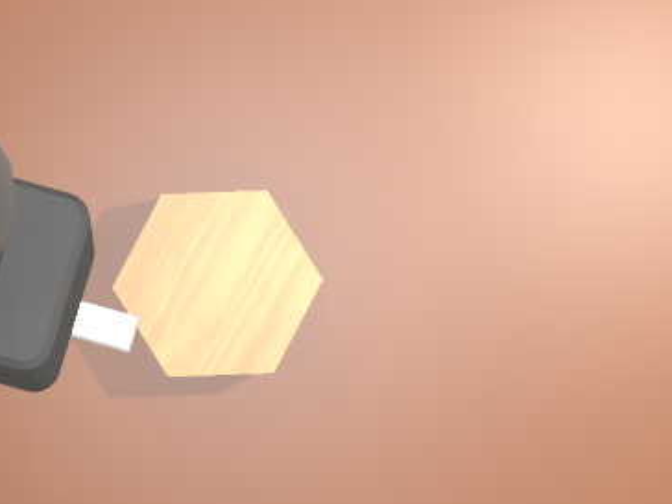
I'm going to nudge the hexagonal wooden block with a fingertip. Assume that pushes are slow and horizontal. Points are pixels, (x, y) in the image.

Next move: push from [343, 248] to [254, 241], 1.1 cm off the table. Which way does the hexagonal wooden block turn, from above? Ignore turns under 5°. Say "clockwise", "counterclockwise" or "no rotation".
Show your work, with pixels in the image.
In the image, it goes mostly left.
The center of mass is at [218, 282].
The push's line passes above the center of mass.
Pushing left, above the center of mass, turns it counterclockwise.
Answer: counterclockwise
